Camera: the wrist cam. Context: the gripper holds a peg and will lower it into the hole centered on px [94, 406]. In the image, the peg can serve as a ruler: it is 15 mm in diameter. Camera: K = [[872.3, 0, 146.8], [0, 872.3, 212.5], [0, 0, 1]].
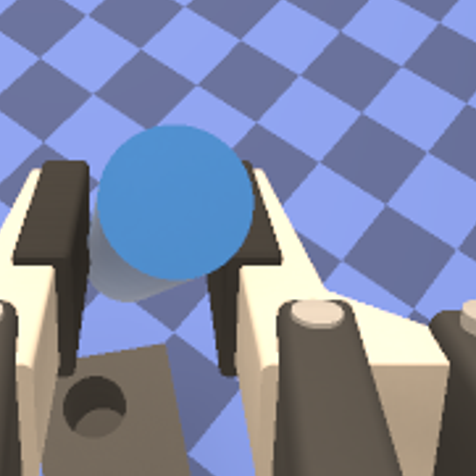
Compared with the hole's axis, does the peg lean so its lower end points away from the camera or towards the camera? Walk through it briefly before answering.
Lower end at (127, 259)
50 mm back along its center line: (155, 225)
If it were straight, that would be at (110, 81)
The difference has a component of 132.4 px towards the camera
At about 6.95 px/mm, that's 132.4 / 6.95 = 19.1 mm
Its top leans asin(19.1 / 50) = 22° that way, so its lower end points away from the camera
So: away
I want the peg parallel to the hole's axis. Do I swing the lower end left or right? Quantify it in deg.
2 degrees right
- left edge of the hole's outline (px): (63, 412)
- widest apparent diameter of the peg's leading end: 86 px
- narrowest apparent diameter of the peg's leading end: 85 px
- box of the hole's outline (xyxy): [62, 376, 126, 438]
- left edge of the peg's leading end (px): (84, 266)
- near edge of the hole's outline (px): (99, 437)
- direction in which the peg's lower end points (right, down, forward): [-0.09, 0.13, 0.99]
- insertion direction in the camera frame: [0.02, 0.49, 0.87]
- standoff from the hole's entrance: 81.6 mm
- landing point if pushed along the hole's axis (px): (140, 399)
